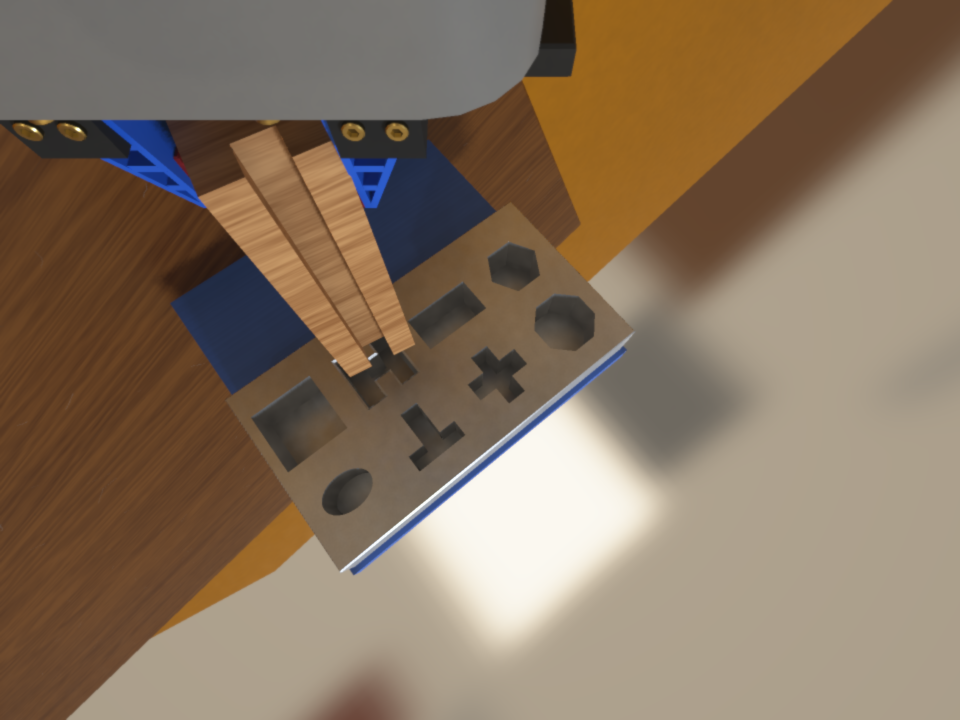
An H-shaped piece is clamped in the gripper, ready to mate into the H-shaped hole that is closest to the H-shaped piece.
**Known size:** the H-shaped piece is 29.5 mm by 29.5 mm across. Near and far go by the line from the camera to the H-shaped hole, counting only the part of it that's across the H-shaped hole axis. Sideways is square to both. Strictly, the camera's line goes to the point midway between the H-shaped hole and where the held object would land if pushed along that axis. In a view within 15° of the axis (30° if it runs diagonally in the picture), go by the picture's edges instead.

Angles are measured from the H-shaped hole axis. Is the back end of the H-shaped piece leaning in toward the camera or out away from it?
away
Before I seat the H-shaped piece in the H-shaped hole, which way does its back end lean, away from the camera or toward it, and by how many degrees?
Away from the camera, by 3.5 degrees.
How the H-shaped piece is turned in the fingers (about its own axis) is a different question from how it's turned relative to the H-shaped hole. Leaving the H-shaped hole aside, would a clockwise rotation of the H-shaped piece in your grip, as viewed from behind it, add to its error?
No
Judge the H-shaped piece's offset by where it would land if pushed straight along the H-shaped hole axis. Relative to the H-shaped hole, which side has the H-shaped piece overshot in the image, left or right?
Right
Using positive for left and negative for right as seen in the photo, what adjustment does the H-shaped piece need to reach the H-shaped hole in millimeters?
+5.4 mm
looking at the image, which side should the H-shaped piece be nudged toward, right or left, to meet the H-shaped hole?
left
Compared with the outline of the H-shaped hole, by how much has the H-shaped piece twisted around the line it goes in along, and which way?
Clockwise, 10.1°.
